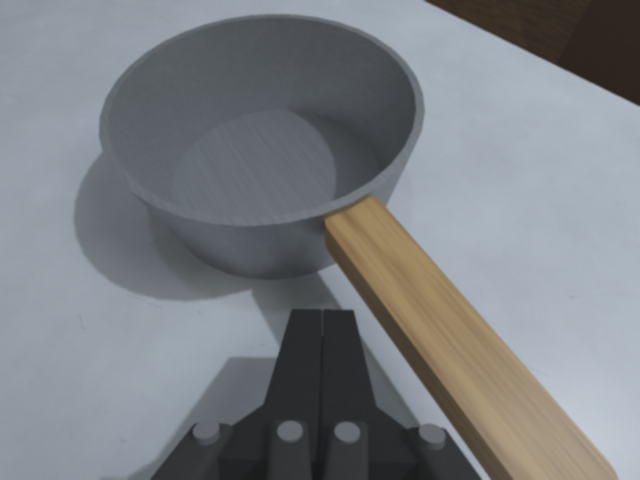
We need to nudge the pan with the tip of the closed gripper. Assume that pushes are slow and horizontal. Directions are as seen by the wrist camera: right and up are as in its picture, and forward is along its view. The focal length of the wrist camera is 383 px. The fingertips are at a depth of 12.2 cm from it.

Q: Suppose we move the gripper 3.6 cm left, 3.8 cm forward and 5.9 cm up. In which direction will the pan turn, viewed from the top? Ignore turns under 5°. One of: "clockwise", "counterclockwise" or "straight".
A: clockwise

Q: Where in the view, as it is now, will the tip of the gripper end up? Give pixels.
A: [236, 170]

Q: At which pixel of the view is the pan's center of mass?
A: [279, 163]

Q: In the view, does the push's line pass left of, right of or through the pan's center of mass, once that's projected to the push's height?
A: Left of it

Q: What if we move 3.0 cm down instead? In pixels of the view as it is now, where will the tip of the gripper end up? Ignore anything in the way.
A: [322, 427]
